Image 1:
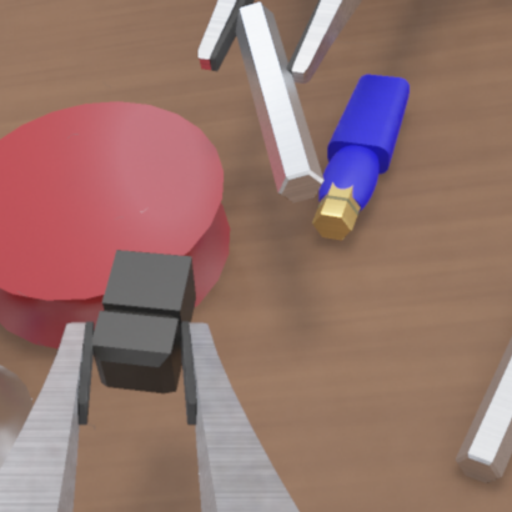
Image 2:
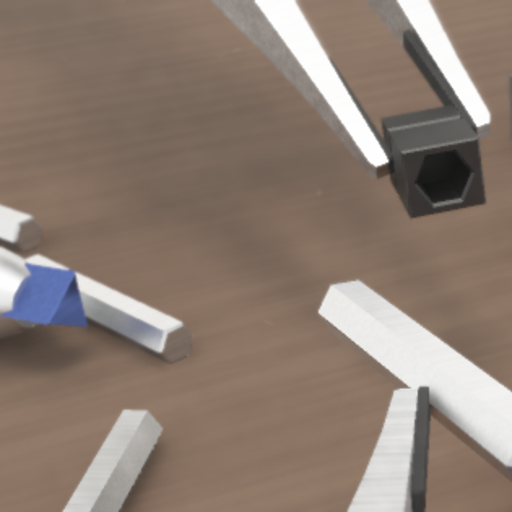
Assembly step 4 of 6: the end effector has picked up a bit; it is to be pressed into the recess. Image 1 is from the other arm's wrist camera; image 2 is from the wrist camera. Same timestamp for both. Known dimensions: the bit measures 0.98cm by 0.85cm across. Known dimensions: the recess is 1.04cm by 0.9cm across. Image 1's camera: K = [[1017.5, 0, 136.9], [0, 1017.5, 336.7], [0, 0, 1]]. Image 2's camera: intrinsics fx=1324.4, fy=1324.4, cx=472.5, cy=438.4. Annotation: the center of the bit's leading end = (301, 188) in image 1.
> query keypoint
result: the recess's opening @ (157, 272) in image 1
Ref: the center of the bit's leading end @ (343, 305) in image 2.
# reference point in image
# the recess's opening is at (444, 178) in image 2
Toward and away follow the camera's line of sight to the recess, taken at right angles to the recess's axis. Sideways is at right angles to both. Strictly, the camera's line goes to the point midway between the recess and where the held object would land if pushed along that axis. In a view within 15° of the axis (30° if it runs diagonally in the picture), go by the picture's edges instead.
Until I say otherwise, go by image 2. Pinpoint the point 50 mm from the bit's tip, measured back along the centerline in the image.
(506, 432)

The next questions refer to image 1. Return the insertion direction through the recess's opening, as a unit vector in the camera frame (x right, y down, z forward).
[-0.20, 0.82, -0.53]

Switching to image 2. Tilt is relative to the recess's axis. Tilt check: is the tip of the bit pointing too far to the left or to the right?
left

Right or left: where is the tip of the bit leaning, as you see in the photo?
left

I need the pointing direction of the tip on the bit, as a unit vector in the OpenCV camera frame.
[-0.51, -0.42, 0.75]

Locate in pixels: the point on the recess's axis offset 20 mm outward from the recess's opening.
(468, 215)

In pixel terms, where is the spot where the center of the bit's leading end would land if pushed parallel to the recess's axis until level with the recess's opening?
(320, 239)

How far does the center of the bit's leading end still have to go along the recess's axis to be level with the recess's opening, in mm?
30.5 mm

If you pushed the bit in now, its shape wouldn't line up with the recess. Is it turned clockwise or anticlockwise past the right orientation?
It's turned clockwise past it.

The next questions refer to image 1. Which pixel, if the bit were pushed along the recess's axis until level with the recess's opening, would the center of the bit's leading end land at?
(283, 306)

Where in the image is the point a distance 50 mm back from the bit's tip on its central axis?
(259, 39)

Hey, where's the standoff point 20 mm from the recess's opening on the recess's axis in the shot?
(176, 195)

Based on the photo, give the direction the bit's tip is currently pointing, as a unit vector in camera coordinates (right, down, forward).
[0.11, 0.80, -0.59]

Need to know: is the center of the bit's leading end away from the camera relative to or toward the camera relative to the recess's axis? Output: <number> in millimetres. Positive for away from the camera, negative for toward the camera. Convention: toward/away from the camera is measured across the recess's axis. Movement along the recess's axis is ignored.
+3.0

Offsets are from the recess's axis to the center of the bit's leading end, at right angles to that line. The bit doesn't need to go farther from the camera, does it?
No, it doesn't.
